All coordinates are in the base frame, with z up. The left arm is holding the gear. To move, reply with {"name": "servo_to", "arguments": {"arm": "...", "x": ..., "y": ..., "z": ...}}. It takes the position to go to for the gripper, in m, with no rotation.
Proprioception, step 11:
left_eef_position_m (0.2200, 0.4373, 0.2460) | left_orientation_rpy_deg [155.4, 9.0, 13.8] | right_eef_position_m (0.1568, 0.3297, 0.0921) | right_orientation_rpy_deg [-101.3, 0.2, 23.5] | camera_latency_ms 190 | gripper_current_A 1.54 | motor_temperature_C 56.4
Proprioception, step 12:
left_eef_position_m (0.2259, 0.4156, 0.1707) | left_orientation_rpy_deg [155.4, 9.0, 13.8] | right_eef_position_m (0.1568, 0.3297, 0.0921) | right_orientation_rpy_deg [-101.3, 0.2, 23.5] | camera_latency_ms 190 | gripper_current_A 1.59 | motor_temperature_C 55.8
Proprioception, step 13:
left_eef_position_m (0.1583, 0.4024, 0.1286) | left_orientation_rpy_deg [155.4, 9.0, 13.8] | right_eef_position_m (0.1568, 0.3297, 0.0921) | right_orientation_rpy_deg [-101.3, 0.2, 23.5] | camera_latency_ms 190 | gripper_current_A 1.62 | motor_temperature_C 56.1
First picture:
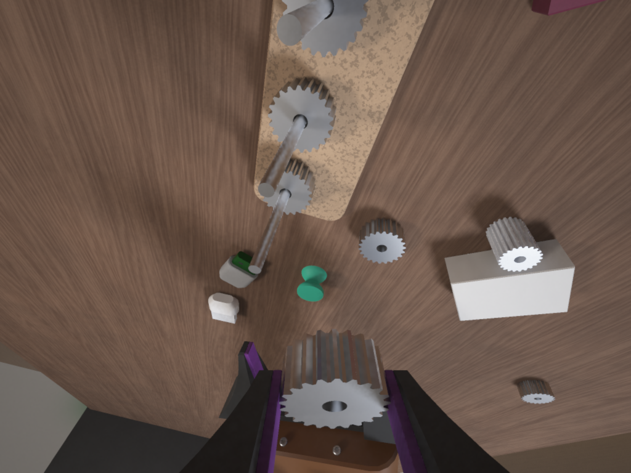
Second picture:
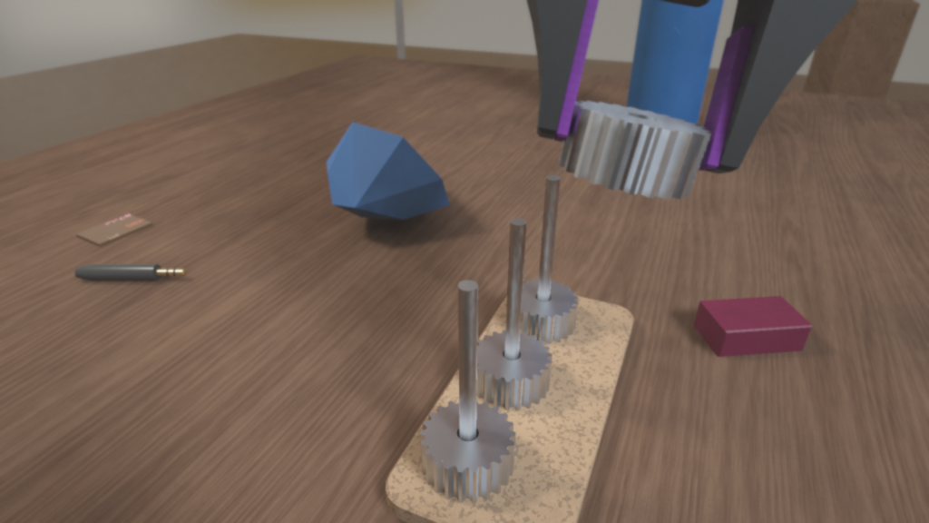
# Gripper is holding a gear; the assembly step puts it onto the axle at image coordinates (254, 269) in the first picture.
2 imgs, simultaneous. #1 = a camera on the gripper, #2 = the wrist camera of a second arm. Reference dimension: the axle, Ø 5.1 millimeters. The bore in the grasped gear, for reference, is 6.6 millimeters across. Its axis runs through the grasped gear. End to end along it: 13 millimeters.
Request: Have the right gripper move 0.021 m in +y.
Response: {"name": "servo_to", "arguments": {"arm": "right", "x": 0.1568, "y": 0.3507, "z": 0.0921}}
